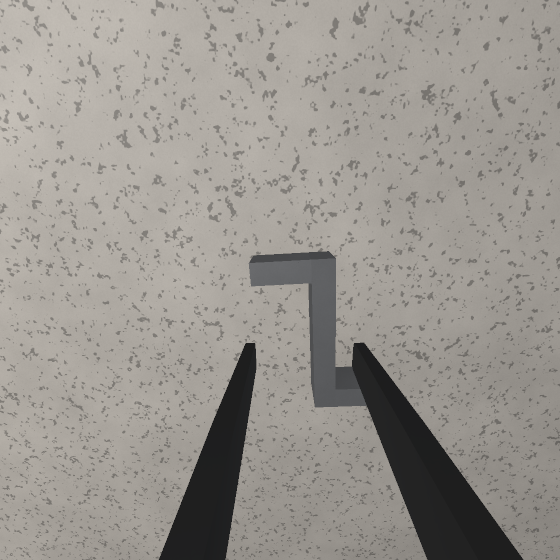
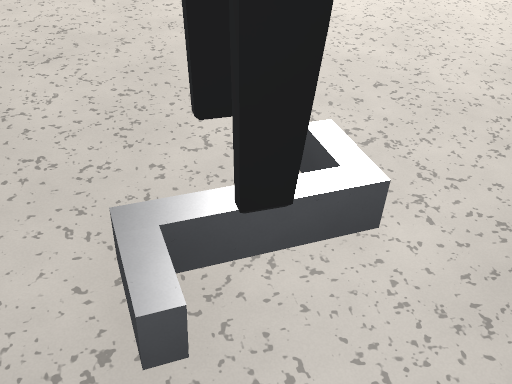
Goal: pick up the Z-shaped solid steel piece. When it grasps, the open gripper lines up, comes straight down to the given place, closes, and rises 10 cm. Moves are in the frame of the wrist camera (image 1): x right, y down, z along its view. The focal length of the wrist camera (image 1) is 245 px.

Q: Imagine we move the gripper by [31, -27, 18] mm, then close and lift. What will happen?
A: It's held firmly, and lifts cleanly.

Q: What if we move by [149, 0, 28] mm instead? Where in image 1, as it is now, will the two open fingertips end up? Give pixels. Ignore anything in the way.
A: [464, 342] and [546, 342]

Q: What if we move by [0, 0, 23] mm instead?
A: [259, 344] and [342, 344]

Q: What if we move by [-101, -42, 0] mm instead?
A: [91, 285] and [186, 284]

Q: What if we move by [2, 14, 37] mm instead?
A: [263, 358] and [341, 358]

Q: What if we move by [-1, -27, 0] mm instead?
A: [253, 311] and [350, 310]

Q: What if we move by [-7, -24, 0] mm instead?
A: [244, 314] and [341, 314]
